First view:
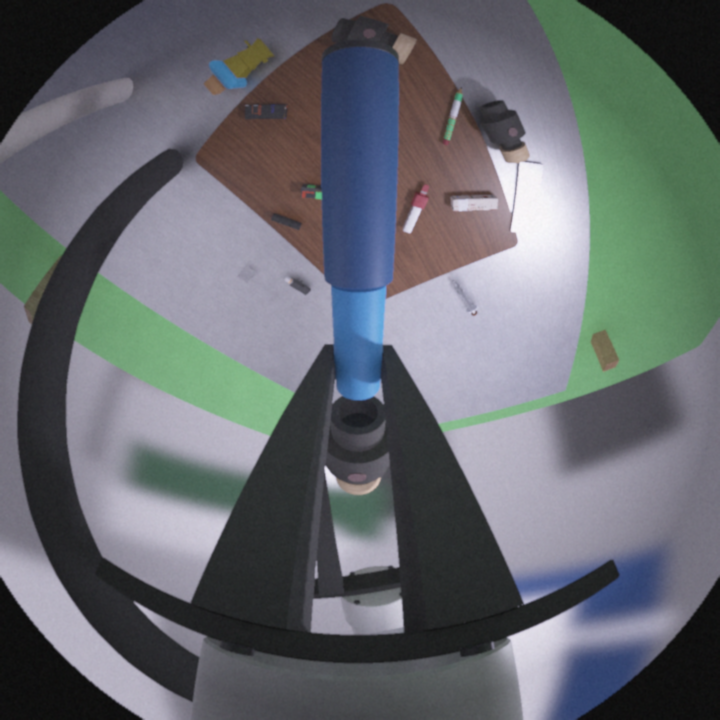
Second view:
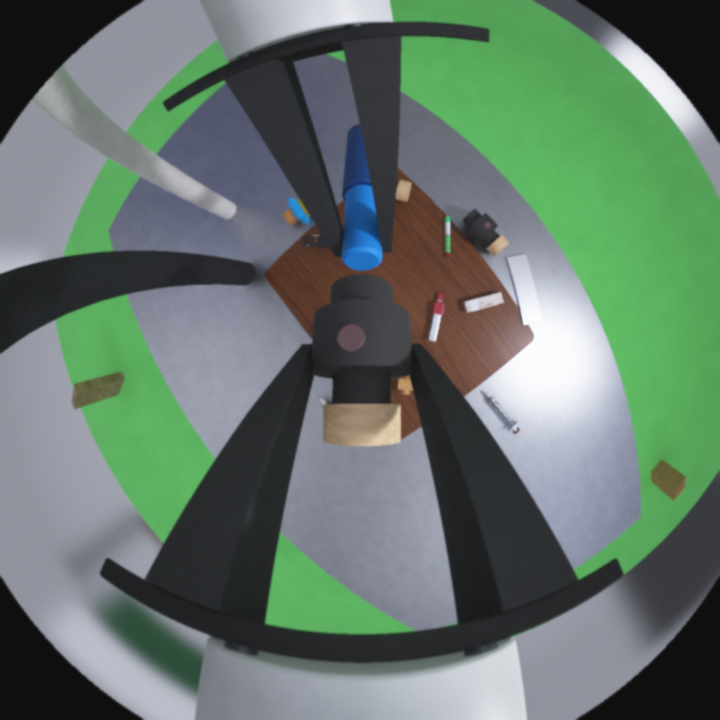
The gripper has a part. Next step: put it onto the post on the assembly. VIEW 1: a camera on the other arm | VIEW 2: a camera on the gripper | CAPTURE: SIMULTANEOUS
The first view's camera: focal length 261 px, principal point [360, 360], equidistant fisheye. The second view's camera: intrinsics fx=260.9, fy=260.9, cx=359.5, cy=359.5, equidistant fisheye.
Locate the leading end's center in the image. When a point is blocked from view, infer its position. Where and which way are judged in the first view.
[357, 411]

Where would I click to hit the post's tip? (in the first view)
[358, 387]

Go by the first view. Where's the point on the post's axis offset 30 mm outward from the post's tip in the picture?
[357, 423]

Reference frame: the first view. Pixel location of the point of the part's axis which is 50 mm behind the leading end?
[357, 455]

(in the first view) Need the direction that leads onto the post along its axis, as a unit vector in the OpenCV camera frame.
[0.01, -0.82, -0.58]

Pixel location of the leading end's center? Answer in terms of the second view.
[361, 289]

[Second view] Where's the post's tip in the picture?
[361, 261]

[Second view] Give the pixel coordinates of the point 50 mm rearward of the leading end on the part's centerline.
[361, 380]

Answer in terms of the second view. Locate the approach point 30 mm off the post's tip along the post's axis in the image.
[361, 307]

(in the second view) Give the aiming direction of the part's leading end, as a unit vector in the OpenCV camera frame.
[0.00, -0.98, 0.20]

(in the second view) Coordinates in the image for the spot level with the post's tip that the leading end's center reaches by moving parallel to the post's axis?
[361, 261]

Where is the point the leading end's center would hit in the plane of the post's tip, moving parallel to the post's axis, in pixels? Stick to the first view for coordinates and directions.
[357, 387]

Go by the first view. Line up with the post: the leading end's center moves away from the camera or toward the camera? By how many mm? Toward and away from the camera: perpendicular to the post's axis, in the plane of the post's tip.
away, 0.1 mm

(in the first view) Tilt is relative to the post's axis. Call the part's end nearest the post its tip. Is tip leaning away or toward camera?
toward

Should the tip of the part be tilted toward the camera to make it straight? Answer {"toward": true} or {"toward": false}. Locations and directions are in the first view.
{"toward": false}
